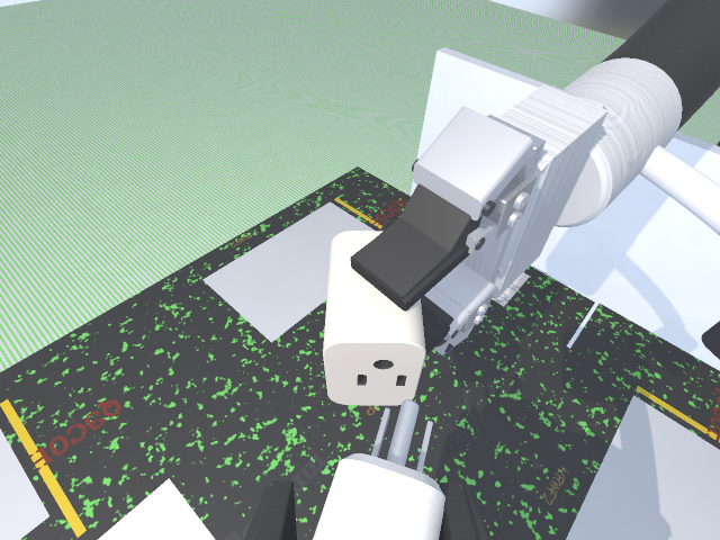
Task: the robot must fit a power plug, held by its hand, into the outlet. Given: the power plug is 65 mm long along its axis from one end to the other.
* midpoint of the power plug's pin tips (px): (409, 411)
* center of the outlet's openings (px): (382, 373)
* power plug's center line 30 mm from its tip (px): (379, 526)
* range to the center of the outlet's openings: 13.6 cm
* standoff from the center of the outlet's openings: 13.5 mm
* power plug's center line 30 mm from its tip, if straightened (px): (417, 533)
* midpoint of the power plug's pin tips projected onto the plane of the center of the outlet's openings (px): (406, 368)
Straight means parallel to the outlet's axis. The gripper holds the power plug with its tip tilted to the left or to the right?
The tip is tilted to the right.
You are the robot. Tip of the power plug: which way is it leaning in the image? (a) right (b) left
a
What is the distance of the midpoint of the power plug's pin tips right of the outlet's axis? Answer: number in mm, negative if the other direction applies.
7.6
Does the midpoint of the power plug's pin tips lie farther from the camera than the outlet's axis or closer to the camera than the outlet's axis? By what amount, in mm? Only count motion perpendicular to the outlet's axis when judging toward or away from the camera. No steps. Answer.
closer, 3.2 mm
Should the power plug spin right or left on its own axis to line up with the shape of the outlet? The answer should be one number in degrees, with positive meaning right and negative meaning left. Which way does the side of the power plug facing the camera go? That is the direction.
2
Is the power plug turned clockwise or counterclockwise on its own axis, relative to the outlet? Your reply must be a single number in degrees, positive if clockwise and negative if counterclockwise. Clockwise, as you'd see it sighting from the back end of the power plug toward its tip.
-2
